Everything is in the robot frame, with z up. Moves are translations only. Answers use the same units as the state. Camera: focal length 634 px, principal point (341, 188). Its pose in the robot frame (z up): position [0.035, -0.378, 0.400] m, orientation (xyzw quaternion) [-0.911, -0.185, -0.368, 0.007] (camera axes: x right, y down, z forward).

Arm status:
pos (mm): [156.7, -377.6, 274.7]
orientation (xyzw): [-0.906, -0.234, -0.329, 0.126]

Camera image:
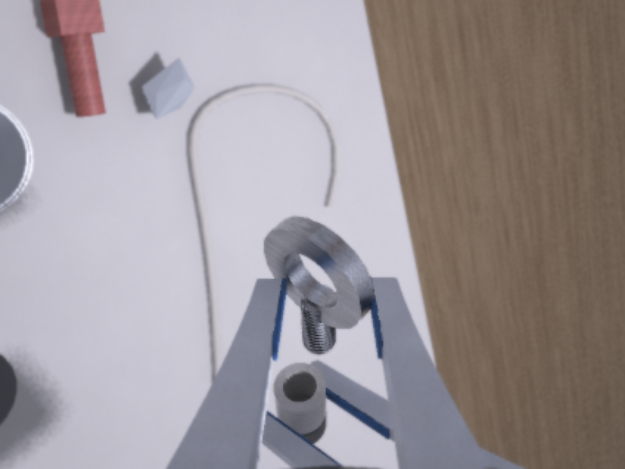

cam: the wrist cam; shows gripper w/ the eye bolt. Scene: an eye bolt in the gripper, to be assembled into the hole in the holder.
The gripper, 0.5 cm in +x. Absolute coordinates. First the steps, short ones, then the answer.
Now at [156.7, -377.6, 274.7]
Move by [5.0, 0.0, 0.0]
x: 156.7 + 5.0 = 161.7
y: -377.6 + 0.0 = -377.6
z: 274.7 + 0.0 = 274.7
Final answer: [161.7, -377.6, 274.7]
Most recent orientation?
[-0.906, -0.234, -0.329, 0.126]
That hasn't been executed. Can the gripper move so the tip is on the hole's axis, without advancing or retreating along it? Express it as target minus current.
[-5.2, -5.3, -1.5]
